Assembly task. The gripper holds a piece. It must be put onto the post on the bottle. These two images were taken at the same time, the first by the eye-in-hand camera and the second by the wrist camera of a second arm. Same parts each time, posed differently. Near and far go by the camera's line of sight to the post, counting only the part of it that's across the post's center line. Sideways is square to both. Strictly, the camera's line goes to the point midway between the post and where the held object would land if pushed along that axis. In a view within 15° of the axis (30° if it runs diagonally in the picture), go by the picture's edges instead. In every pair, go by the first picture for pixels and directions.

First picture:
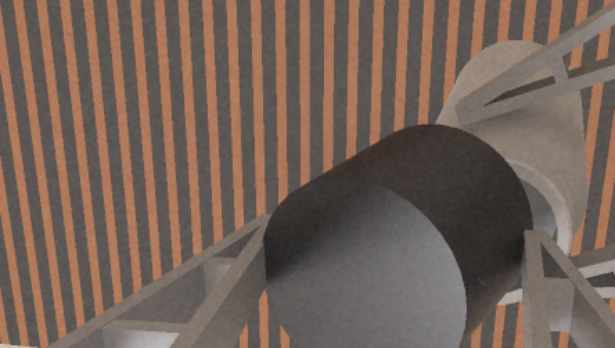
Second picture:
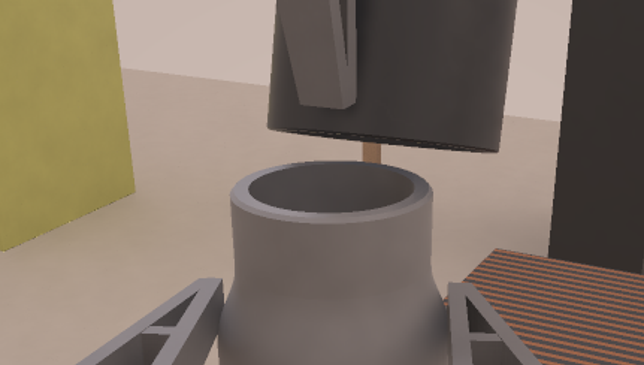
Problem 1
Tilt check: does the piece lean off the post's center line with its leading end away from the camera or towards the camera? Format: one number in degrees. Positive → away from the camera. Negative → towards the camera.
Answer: -4
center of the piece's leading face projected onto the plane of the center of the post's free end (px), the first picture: [444, 209]
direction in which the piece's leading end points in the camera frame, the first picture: [0.40, -0.40, 0.83]

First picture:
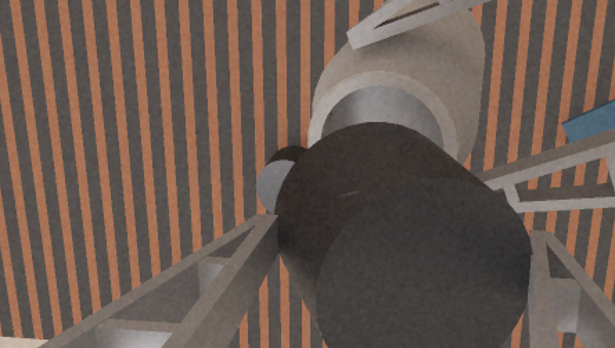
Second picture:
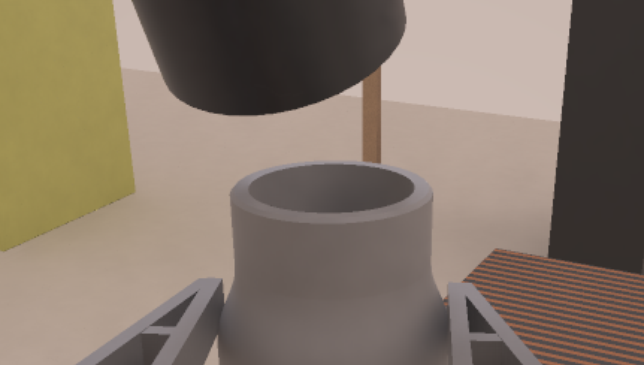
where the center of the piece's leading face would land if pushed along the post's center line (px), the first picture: [383, 181]
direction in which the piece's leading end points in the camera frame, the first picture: [-0.36, -0.42, 0.83]

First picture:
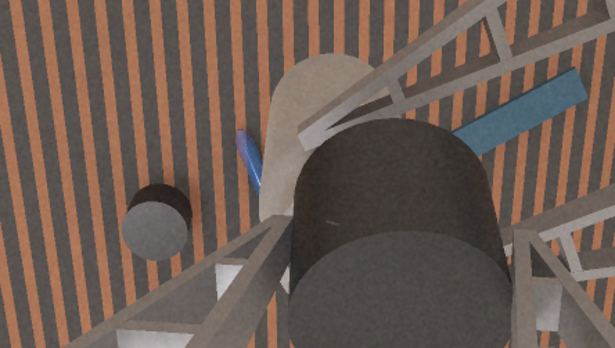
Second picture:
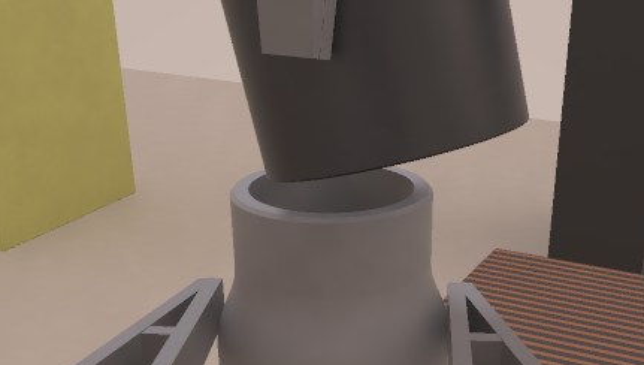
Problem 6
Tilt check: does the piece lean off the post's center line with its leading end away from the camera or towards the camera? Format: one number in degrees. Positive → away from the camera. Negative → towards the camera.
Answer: -15
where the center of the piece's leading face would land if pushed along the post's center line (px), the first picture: [388, 186]
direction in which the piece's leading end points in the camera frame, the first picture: [-0.10, -0.66, 0.75]

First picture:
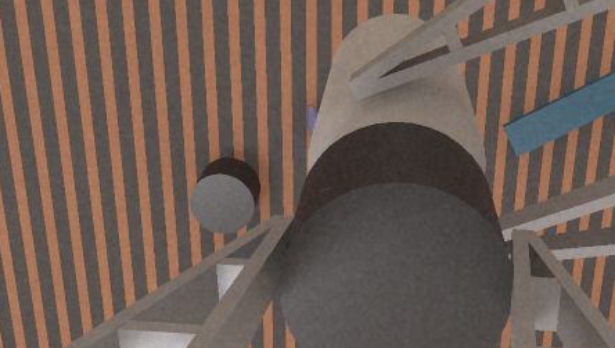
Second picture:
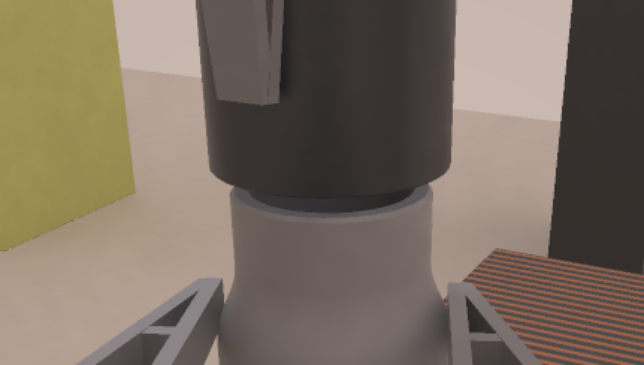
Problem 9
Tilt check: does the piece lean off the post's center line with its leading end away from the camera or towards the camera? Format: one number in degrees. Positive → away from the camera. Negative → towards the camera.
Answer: 0
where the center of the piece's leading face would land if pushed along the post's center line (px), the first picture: [396, 209]
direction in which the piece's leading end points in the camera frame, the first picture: [-0.05, -0.44, 0.89]

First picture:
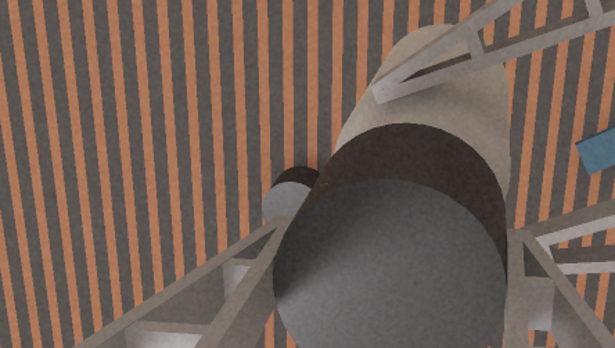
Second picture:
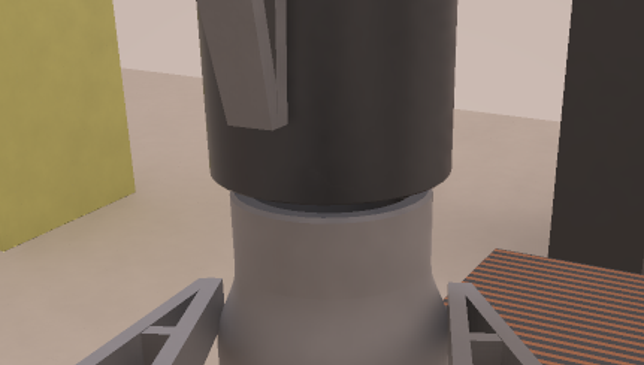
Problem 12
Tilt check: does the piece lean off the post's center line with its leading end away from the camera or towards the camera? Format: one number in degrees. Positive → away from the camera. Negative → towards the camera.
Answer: 0
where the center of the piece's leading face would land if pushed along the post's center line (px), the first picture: [410, 212]
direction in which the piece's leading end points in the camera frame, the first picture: [0.06, -0.42, 0.90]

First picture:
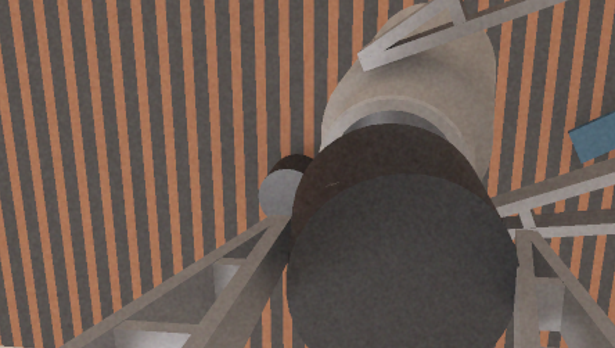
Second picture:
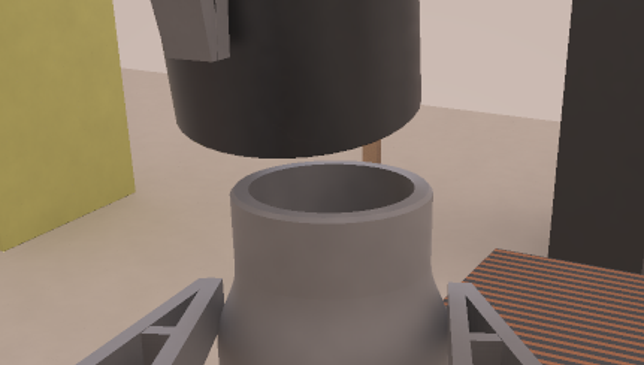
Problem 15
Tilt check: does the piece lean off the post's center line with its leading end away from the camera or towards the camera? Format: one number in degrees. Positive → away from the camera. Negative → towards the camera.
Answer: 5
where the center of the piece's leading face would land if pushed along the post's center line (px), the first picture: [397, 197]
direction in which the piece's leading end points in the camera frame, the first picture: [-0.13, -0.40, 0.91]
